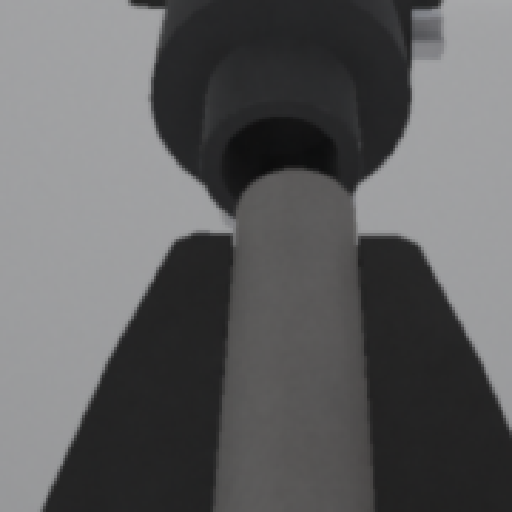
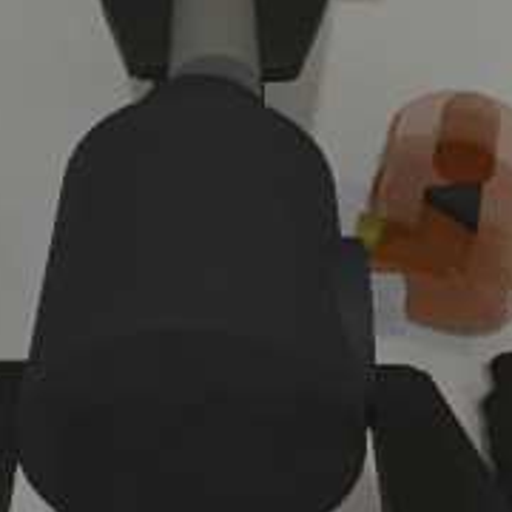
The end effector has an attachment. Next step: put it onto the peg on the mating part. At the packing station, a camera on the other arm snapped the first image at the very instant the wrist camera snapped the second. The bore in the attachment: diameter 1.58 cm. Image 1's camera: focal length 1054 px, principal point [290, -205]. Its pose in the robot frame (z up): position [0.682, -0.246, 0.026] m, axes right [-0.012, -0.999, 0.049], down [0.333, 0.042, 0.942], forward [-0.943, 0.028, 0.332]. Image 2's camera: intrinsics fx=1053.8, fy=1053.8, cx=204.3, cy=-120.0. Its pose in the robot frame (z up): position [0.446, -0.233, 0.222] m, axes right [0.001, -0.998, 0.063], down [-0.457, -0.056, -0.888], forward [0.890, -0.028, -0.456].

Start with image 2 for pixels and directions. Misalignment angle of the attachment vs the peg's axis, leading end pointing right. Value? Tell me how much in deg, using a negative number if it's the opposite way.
1

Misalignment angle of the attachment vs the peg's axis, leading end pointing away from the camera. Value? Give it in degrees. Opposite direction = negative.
3
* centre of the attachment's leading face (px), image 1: [281, 167]
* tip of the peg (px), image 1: [296, 216]
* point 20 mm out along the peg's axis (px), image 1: [296, 109]
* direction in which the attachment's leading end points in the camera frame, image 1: [0.01, 0.34, -0.94]
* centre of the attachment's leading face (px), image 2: [201, 129]
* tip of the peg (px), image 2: [214, 91]
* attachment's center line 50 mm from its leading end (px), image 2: [190, 443]
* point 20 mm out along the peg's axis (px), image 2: [214, 187]
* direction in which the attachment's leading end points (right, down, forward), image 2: [0.02, -0.46, 0.89]
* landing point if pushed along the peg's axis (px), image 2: [201, 90]
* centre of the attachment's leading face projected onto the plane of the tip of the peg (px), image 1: [279, 216]

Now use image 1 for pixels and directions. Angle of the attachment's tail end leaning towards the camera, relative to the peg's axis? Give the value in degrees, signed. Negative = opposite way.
-3

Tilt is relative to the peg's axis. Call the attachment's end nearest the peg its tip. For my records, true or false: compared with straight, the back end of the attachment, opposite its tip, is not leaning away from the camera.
False
